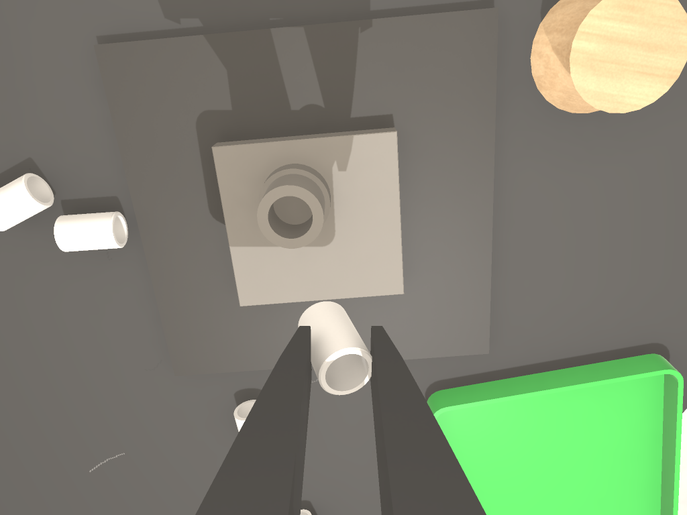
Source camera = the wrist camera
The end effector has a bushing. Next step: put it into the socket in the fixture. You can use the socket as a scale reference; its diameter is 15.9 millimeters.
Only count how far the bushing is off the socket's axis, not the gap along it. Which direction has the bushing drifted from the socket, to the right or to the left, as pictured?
It has drifted to the right.
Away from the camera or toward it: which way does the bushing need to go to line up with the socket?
toward
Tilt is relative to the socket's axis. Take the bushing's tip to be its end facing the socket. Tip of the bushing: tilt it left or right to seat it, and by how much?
Right by 17.7°
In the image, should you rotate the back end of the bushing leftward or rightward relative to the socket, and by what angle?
Leftward, 17.7°
